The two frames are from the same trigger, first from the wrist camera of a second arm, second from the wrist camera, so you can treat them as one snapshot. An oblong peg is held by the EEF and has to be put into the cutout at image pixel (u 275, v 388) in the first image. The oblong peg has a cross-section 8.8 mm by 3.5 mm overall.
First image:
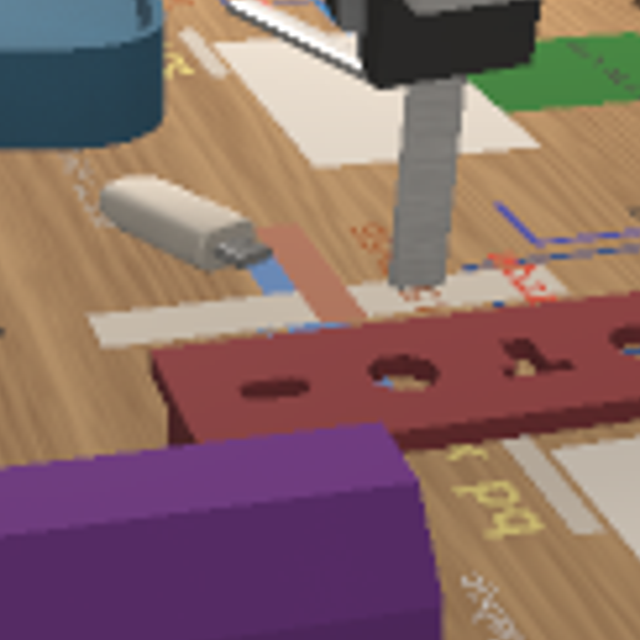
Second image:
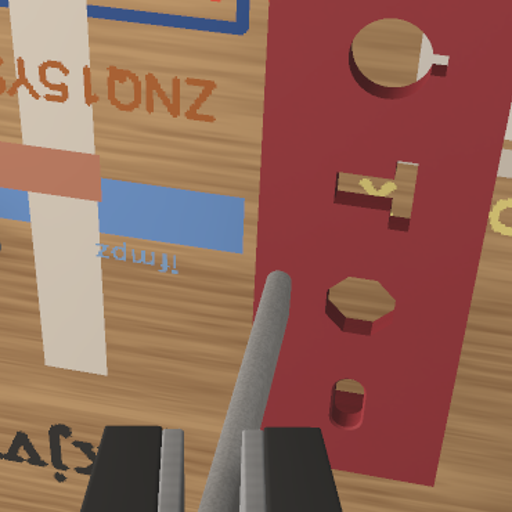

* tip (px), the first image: [416, 283]
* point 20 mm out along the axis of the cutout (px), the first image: [278, 257]
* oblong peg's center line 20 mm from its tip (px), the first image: [428, 158]
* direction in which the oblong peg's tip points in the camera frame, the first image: [-0.07, 0.92, 0.37]
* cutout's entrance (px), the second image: [347, 405]
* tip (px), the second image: [278, 296]
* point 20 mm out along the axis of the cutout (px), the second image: [328, 495]
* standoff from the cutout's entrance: 8.1 mm
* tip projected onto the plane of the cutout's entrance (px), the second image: [288, 264]
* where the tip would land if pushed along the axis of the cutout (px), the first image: [413, 333]

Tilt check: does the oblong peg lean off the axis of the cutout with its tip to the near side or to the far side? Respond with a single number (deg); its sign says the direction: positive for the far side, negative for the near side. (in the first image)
1.4

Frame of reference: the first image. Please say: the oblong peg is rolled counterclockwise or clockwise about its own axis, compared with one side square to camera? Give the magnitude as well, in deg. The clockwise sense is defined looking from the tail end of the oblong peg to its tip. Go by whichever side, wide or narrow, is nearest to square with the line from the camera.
Hard to tell from this view: probably between 4.0° clockwise and 37.0° counterclockwise. A closer look or another angle would help.

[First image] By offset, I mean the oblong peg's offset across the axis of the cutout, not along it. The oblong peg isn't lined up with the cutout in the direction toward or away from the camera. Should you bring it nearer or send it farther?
Nearer

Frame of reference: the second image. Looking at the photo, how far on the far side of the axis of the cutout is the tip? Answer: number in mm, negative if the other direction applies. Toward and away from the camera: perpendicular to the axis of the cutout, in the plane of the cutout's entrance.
-23.2

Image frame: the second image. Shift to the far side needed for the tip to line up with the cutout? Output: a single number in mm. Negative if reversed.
23.2
